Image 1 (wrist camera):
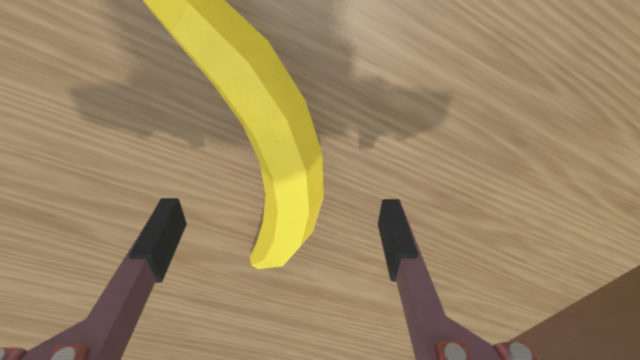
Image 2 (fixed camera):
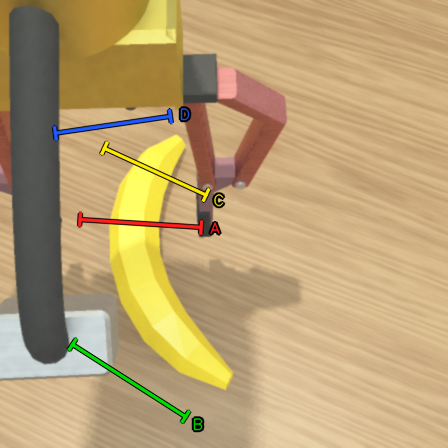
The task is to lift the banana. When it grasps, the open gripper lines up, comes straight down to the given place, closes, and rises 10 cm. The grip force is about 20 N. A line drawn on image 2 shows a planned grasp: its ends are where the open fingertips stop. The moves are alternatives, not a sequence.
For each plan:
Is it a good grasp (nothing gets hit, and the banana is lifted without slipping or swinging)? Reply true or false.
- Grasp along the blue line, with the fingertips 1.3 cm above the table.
false
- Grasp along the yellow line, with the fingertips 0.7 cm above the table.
true
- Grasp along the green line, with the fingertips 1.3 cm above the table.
false
